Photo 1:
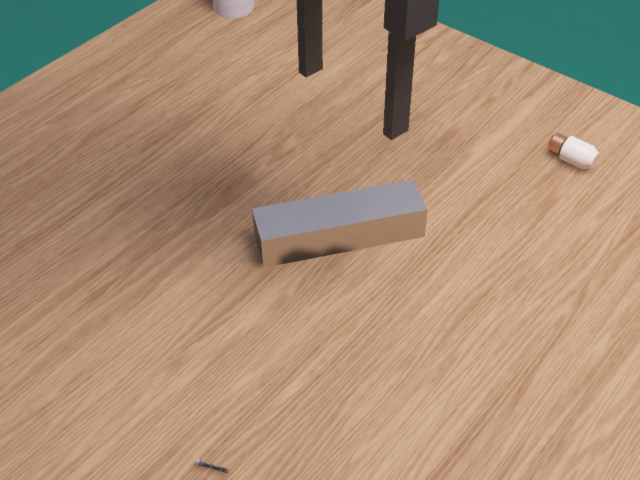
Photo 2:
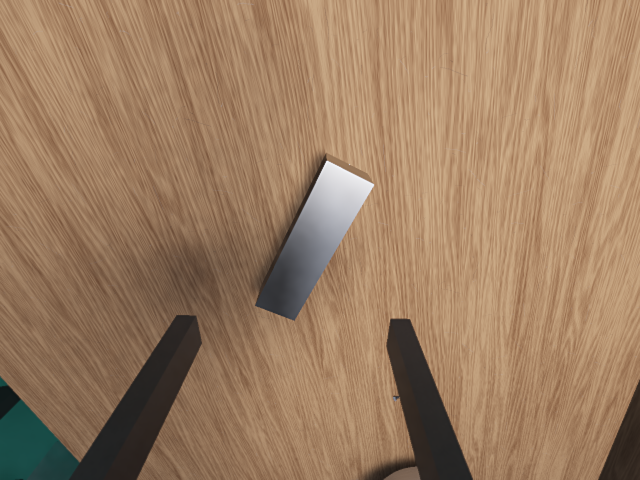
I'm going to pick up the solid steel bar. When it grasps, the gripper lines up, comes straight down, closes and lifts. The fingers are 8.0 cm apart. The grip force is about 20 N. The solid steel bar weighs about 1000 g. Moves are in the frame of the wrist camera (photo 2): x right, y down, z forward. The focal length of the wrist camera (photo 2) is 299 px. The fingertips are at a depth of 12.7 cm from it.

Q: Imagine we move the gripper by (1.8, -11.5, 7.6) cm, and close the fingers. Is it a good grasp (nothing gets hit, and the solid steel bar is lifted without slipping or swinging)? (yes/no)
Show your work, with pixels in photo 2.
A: Open fingertips: (271, 125) and (389, 128)
Their height above the table: 0.5 cm
Way in: clear.
Between the pads: nothing. They close 1.0 cm to the side of it.
Answer: no
